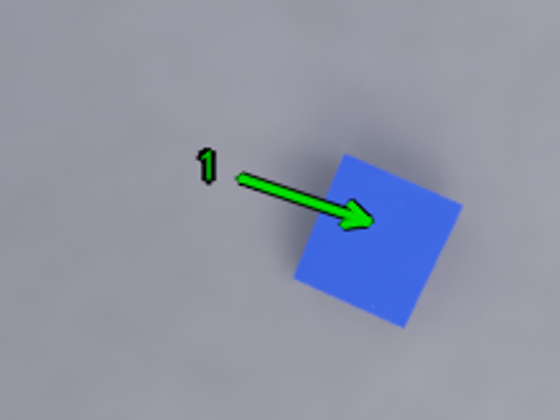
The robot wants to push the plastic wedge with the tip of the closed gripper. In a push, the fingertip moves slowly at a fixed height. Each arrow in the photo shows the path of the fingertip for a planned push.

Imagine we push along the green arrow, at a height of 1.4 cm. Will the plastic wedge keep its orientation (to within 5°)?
Yes.
